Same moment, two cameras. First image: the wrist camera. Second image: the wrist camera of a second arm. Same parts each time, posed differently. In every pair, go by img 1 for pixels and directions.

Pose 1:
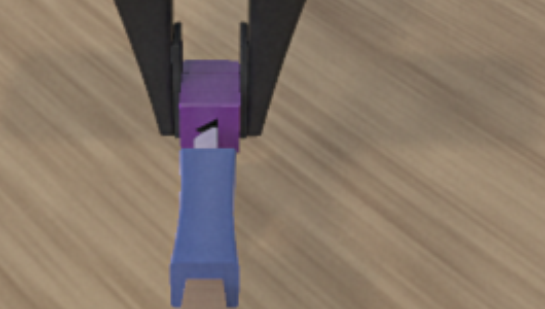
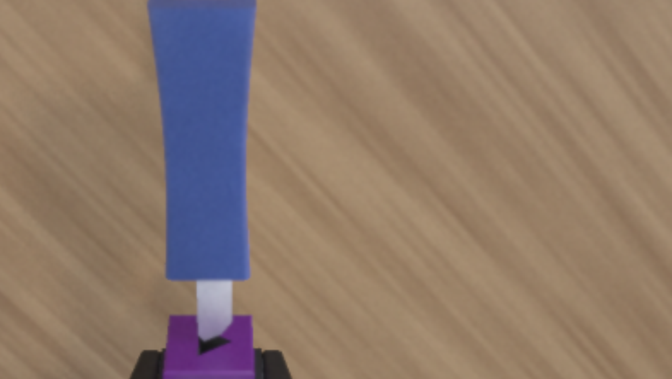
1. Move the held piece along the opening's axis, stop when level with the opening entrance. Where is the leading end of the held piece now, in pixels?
(209, 129)

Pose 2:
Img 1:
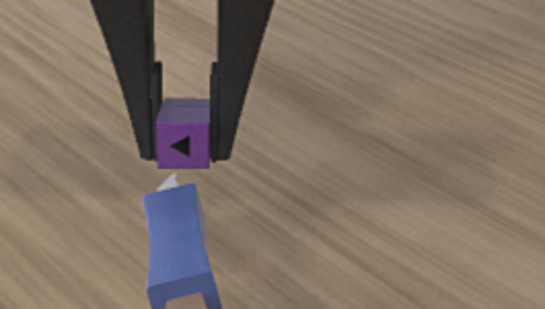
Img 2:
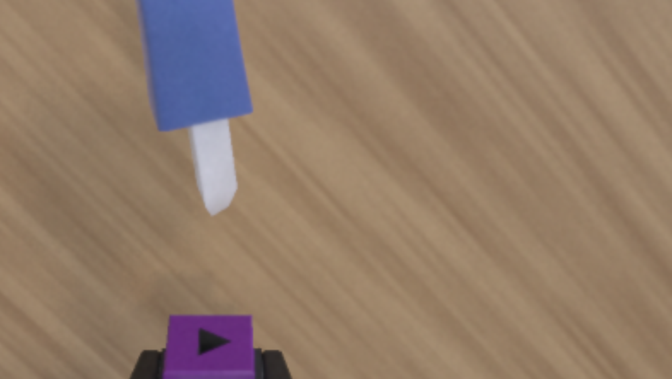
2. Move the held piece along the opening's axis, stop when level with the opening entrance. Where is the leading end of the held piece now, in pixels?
(178, 146)
